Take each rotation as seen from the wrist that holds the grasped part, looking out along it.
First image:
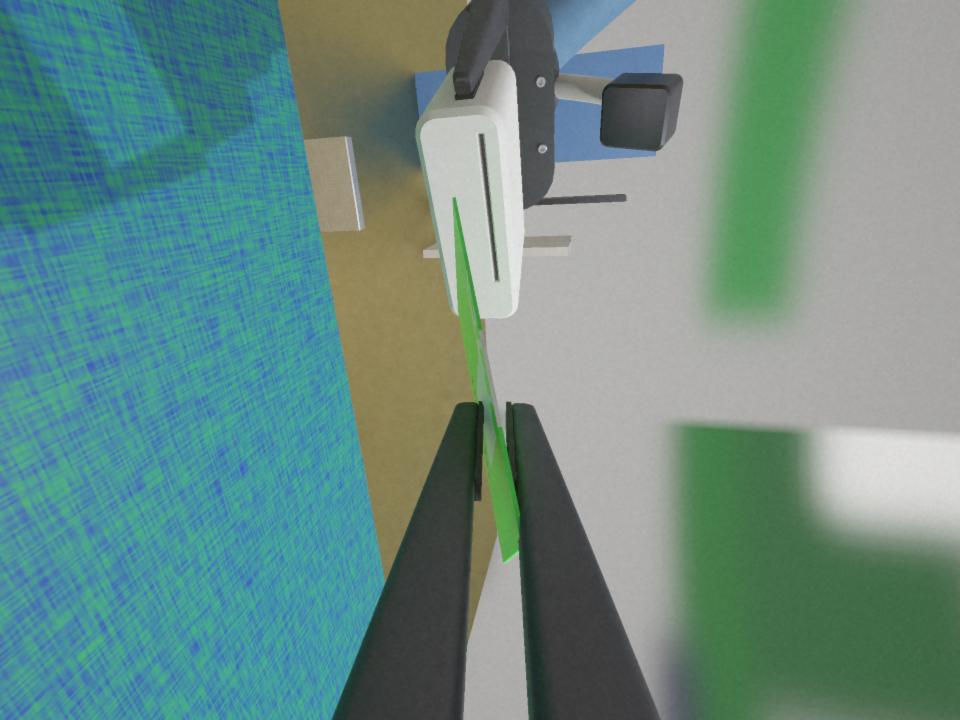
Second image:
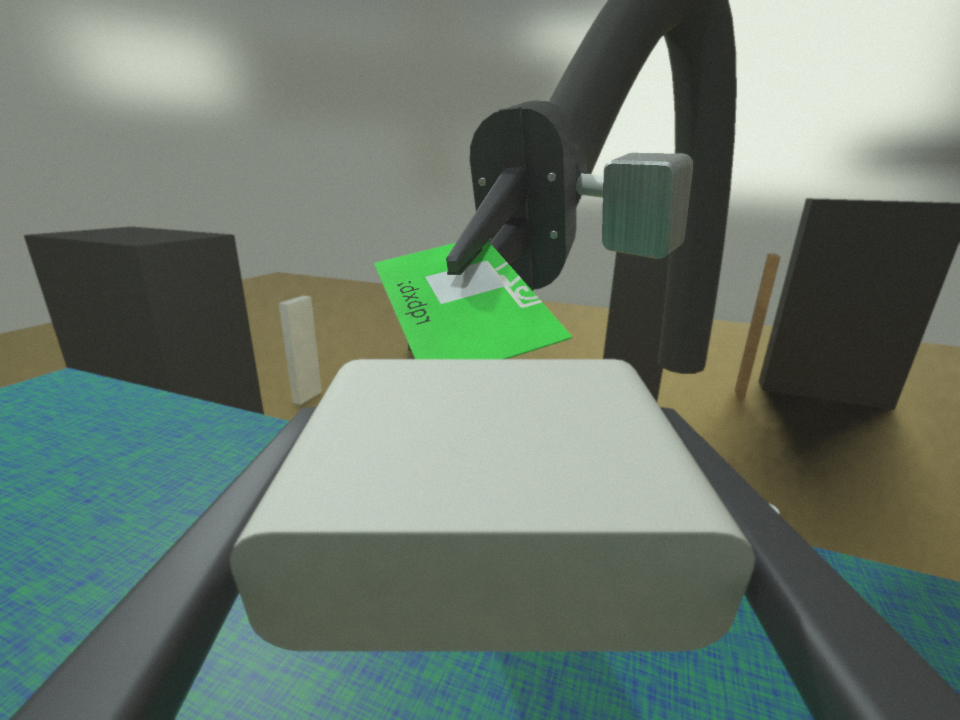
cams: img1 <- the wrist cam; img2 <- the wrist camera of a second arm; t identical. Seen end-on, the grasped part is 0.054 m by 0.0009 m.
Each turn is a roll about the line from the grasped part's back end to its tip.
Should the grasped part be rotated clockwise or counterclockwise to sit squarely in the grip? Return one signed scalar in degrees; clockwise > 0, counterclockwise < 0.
-1

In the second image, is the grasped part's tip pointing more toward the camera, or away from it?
toward
